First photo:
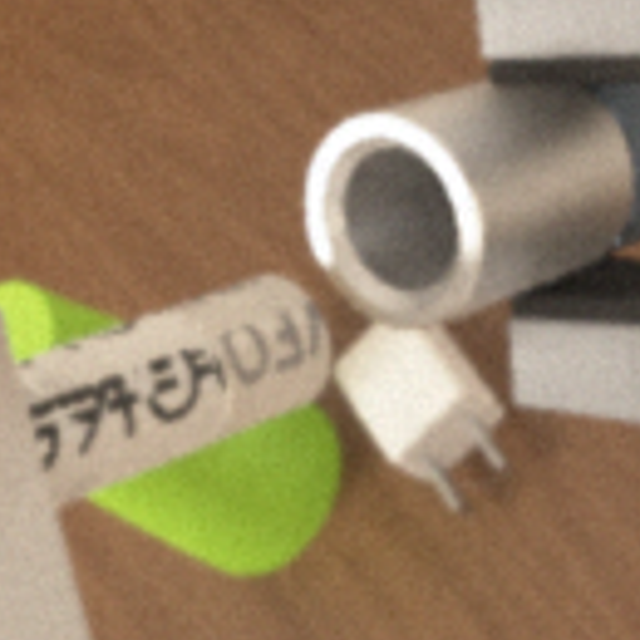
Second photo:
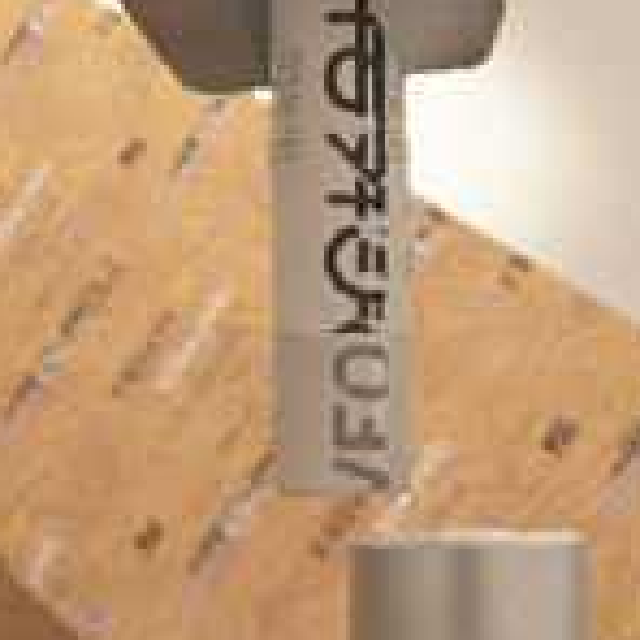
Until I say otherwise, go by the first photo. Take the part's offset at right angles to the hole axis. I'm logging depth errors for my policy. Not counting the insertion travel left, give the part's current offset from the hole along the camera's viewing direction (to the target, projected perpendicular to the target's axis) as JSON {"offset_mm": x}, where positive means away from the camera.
{"offset_mm": 12.1}

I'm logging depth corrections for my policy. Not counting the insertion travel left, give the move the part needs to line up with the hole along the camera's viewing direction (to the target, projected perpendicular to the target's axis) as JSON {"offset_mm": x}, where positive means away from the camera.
{"offset_mm": -12.1}

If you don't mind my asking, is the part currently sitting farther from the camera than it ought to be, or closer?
farther

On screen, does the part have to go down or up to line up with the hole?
Up
